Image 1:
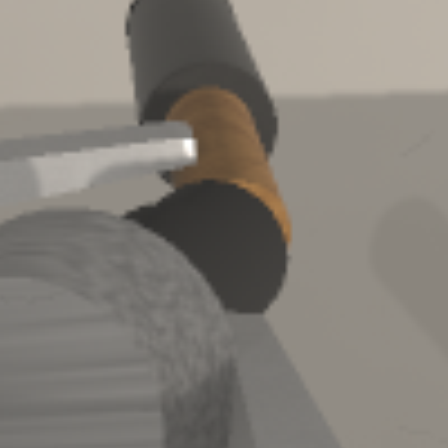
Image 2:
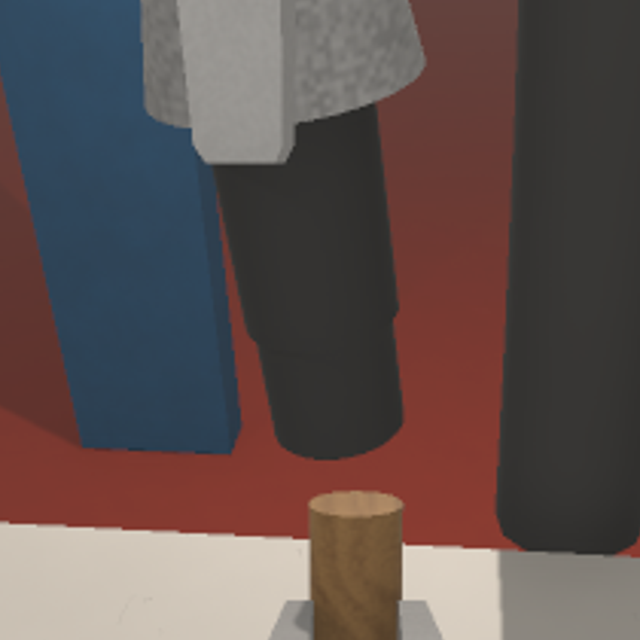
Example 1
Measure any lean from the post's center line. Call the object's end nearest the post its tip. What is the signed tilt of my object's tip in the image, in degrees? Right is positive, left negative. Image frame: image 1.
19°
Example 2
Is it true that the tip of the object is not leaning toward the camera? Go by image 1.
Yes
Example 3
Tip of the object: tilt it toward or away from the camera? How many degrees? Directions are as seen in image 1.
Toward, 9°
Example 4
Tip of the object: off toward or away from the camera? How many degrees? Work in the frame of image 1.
Away, 9°
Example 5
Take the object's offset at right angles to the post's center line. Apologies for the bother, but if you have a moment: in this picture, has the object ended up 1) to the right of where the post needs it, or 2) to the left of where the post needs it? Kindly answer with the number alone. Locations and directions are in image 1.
2
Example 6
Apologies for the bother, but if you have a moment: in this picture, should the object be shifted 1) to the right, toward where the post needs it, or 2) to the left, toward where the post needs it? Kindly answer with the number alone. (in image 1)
1
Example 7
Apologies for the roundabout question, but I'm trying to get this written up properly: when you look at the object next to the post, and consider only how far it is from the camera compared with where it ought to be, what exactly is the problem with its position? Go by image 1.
It's too close to the camera
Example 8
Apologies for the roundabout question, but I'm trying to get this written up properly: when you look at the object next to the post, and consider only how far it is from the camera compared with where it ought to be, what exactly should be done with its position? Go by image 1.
Move it farther from the camera
